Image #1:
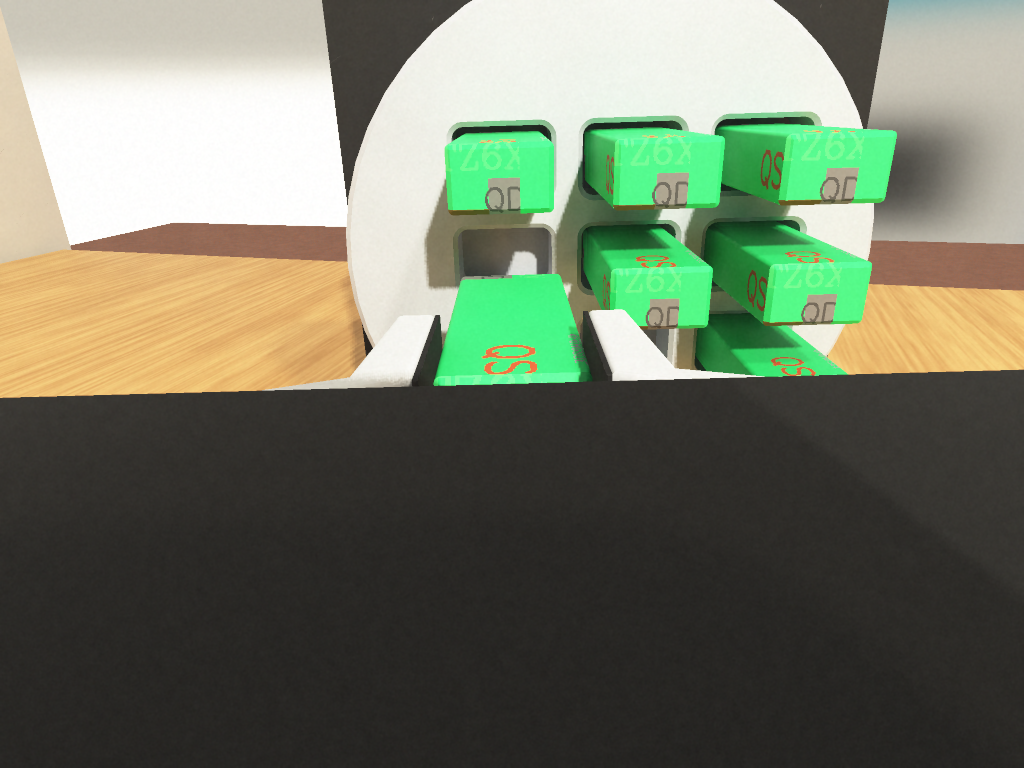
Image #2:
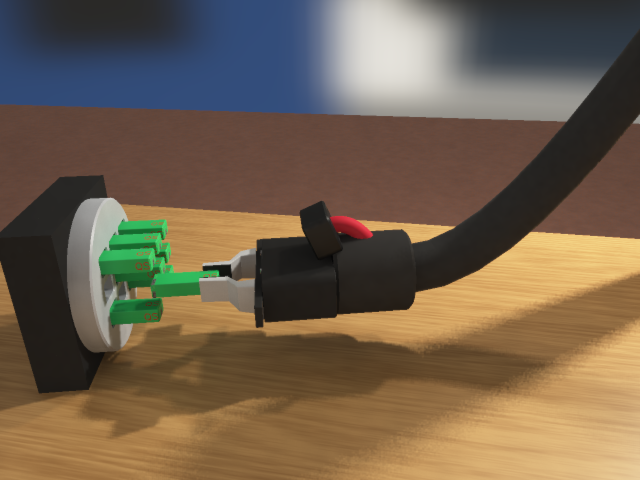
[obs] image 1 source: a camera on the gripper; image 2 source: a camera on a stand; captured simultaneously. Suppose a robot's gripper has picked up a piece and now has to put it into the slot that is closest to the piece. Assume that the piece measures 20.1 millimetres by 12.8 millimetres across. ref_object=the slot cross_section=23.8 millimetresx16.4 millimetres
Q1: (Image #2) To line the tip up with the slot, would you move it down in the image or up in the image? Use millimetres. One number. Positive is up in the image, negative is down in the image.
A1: 0.3
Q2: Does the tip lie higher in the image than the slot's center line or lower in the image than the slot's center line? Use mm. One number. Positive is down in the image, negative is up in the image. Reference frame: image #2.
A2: 0.3
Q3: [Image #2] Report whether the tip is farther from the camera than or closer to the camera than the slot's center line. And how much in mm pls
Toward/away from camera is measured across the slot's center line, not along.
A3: 1.8 mm farther
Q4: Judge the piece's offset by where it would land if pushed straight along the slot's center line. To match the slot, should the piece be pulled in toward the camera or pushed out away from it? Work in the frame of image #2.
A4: Pulled in
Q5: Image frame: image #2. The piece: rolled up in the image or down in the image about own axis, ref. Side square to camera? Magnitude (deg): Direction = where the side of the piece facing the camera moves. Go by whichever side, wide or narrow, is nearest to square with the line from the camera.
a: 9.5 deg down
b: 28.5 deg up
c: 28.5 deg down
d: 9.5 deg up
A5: c
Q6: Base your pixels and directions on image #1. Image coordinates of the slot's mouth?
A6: [505, 261]
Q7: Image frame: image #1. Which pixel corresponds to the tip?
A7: [511, 304]
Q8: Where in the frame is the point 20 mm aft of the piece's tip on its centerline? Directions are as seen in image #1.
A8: [512, 336]
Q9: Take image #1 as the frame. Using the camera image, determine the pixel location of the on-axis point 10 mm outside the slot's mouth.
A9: [505, 271]
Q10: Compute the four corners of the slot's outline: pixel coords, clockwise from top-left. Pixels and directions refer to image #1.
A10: [456, 230], [551, 227], [552, 292], [460, 294]
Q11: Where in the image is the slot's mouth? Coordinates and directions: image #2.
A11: [109, 288]
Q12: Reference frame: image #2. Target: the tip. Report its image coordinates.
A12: [153, 285]
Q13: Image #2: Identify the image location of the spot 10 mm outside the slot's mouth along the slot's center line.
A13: [121, 287]
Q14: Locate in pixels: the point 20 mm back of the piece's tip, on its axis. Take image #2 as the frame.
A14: [177, 284]
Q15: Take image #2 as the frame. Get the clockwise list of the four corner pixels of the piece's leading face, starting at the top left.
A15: [154, 275], [155, 286], [152, 296], [150, 285]
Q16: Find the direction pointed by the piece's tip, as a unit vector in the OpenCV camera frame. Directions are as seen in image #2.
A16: [-0.99, 0.06, -0.09]
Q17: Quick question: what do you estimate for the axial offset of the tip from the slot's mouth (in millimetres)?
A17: 35.1
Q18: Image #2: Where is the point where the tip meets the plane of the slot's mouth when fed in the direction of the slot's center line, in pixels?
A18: [110, 288]
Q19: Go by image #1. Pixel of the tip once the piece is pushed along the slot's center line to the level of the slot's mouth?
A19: [511, 266]
